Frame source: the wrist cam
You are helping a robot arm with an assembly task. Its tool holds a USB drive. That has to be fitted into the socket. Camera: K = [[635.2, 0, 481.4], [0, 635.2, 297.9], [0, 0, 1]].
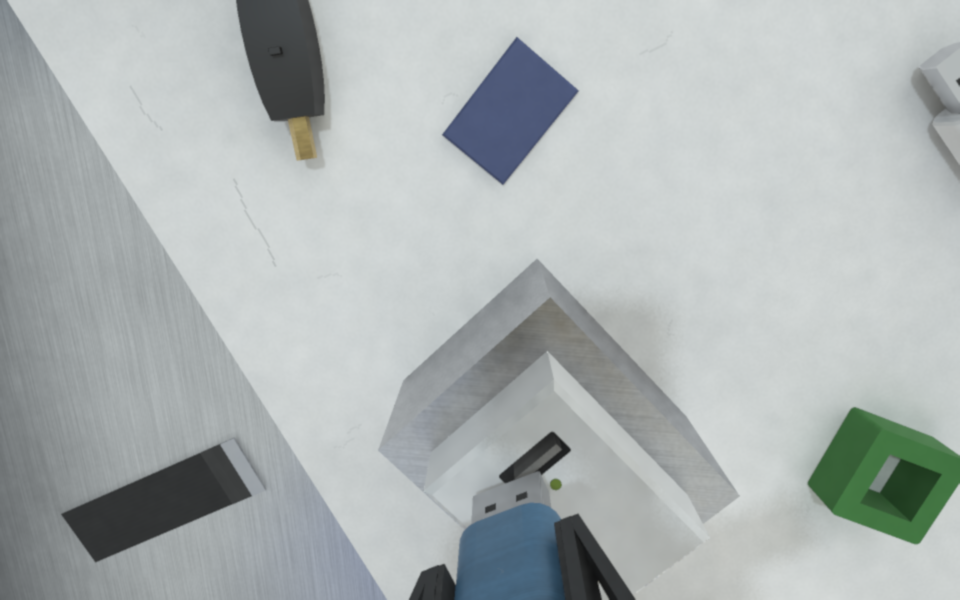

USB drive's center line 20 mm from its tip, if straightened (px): (514, 576)
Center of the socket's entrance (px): (534, 463)
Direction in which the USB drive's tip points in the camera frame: [0.02, -0.26, 0.97]
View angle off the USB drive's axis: 32.0 deg
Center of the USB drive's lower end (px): (510, 493)

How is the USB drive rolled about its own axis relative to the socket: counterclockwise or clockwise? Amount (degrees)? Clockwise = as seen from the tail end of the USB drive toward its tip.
Clockwise, 19.7 deg

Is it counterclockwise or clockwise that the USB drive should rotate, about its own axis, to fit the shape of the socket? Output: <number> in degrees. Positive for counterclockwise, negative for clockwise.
19.7
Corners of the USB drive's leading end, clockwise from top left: (472, 495), (539, 469), (549, 492), (483, 517)

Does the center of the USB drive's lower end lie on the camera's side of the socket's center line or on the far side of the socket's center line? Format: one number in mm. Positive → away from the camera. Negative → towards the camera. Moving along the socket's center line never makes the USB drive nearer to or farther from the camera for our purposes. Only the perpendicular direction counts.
4
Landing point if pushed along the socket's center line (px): (510, 484)

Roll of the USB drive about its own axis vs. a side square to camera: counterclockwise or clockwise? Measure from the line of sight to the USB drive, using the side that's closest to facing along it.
Counterclockwise
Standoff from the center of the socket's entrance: 3 mm

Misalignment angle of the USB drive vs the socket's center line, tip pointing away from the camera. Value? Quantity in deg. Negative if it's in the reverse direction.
0.0
